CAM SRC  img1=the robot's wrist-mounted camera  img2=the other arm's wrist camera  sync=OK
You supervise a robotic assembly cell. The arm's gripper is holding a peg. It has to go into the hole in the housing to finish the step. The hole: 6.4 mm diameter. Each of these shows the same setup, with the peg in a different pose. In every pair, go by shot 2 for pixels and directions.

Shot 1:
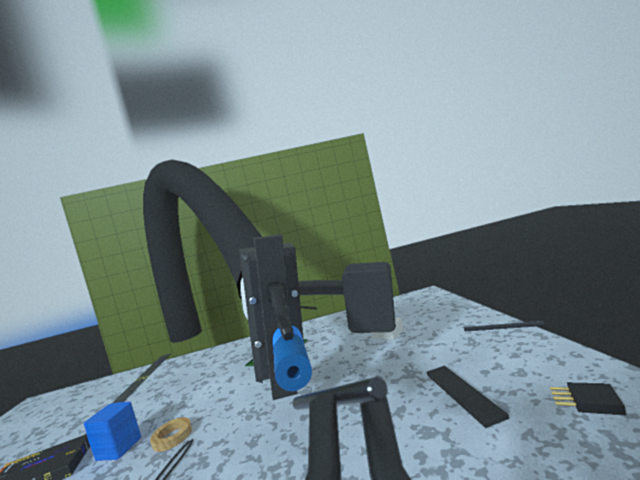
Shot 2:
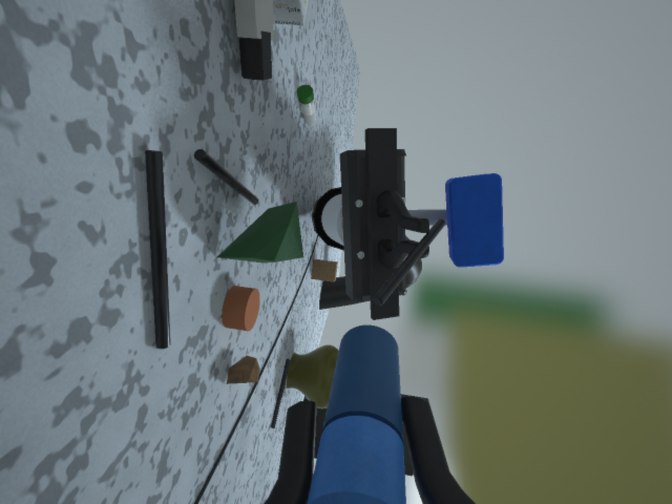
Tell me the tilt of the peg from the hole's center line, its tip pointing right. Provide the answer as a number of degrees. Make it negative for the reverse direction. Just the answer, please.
-27.6
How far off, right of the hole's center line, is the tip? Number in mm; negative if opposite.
1.9

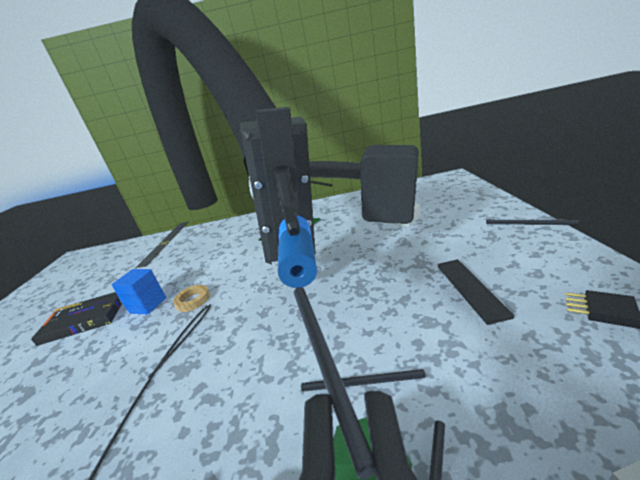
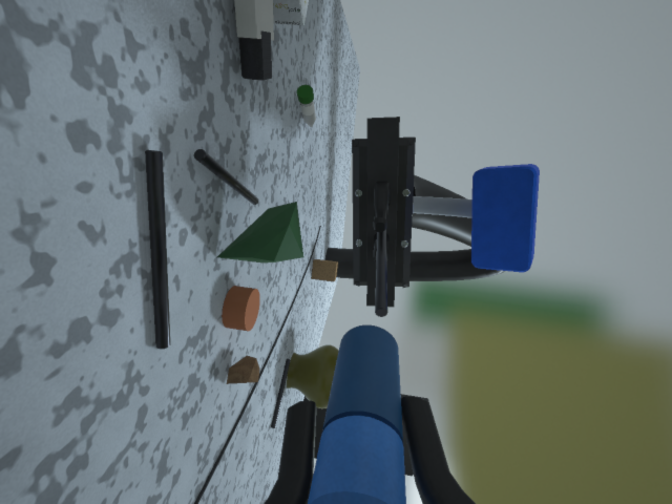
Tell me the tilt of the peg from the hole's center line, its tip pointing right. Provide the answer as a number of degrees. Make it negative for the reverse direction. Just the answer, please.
1.1
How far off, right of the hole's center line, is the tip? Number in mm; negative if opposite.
3.6
